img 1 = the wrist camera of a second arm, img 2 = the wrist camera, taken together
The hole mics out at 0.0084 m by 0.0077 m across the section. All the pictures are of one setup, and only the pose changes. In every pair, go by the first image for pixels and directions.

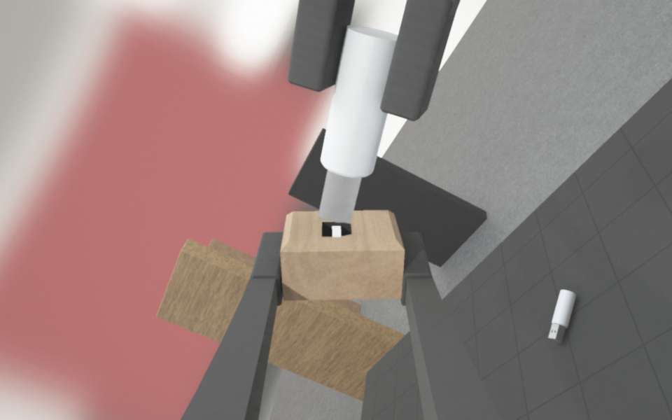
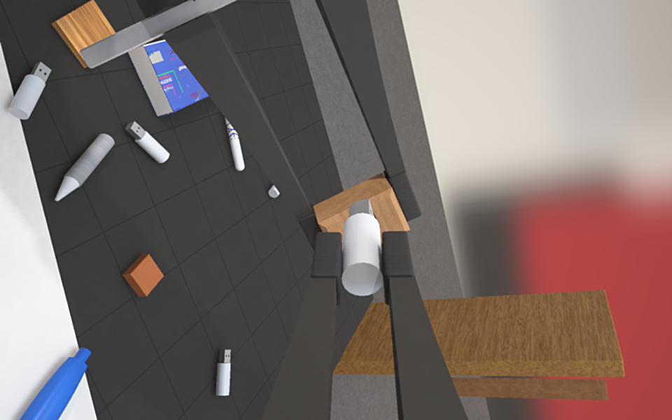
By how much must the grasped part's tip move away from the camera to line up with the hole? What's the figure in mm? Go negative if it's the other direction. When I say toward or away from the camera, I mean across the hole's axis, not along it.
+12
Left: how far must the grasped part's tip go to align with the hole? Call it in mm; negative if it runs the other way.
0
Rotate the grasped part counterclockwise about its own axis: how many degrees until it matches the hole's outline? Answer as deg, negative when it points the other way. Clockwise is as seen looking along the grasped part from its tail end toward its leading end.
+8
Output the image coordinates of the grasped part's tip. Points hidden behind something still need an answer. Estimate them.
(336, 213)
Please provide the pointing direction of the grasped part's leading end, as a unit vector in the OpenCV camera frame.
[-0.20, 0.85, 0.48]

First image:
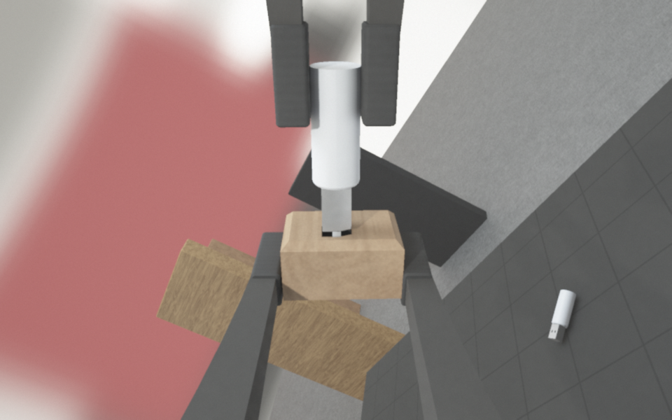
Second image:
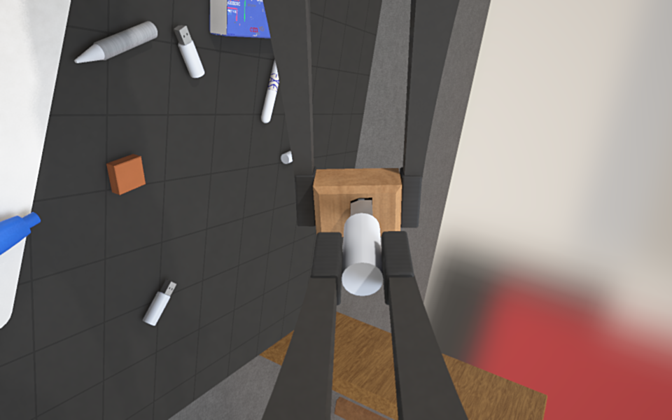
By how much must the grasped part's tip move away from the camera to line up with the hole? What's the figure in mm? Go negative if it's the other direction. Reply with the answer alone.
0
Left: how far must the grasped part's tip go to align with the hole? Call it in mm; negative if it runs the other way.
0
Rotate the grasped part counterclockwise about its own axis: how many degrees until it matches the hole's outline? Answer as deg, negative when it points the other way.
0
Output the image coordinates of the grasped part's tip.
(336, 224)
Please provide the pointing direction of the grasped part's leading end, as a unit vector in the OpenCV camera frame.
[0.00, 0.90, 0.44]

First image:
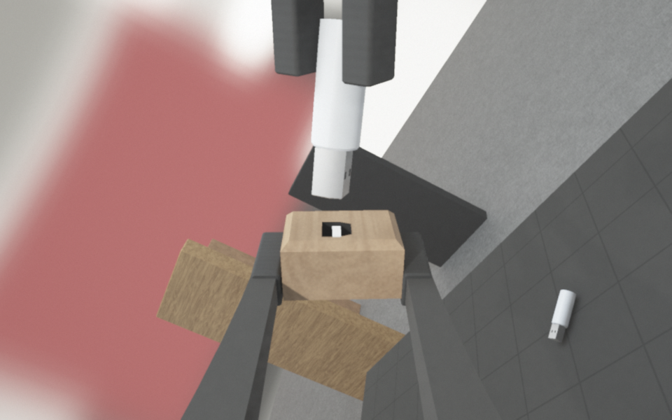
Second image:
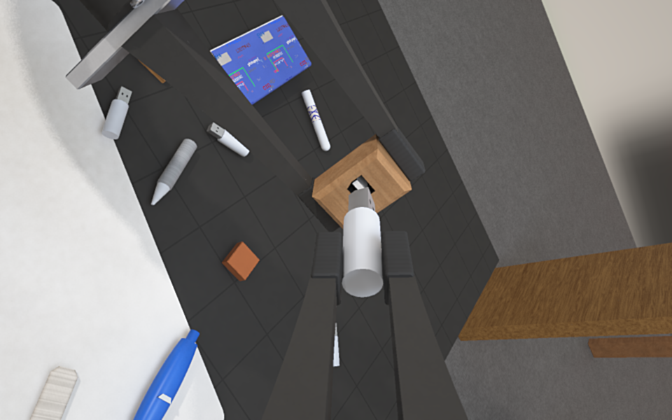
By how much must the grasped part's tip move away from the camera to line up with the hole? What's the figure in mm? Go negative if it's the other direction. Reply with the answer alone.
+1
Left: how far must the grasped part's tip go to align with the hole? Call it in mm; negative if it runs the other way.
-1
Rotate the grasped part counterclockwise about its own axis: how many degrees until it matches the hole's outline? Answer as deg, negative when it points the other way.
+20
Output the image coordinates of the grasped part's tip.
(331, 193)
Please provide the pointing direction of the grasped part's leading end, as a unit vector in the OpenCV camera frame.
[-0.09, 0.94, 0.33]
